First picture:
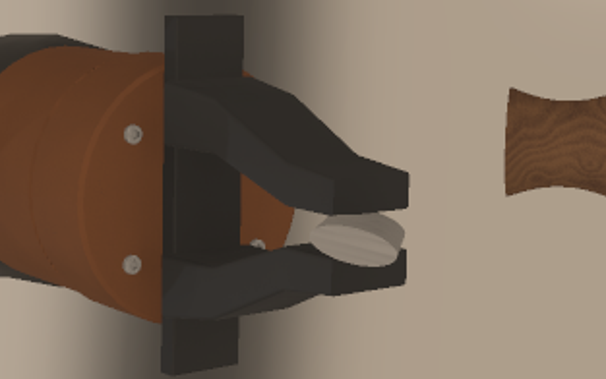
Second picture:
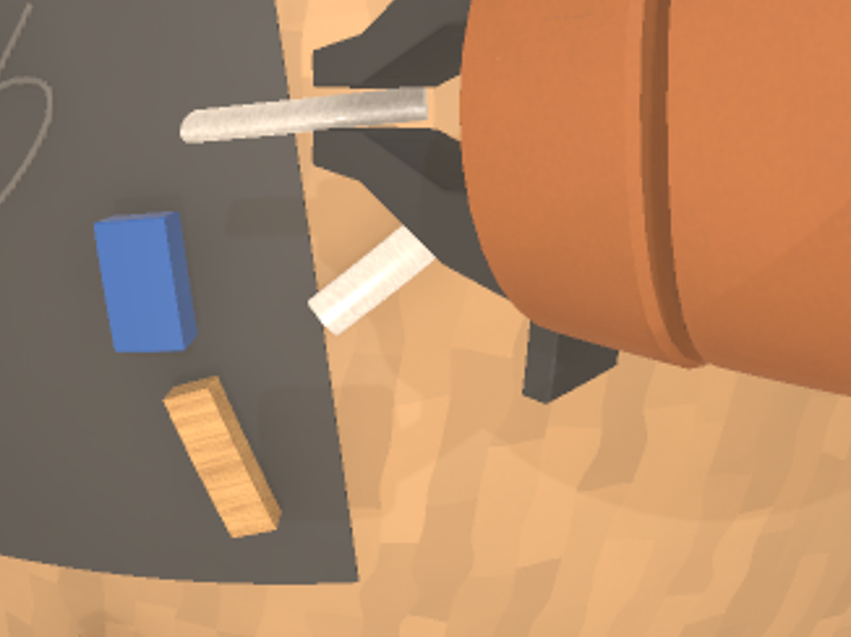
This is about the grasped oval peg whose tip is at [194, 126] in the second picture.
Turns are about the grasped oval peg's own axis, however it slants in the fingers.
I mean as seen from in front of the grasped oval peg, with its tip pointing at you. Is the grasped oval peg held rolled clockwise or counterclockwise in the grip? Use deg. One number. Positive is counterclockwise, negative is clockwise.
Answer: -12
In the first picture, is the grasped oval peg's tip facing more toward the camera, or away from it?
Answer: toward
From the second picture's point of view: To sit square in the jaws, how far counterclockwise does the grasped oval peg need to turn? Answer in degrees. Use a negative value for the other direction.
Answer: -12
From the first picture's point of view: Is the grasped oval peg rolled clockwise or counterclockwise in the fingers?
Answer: clockwise
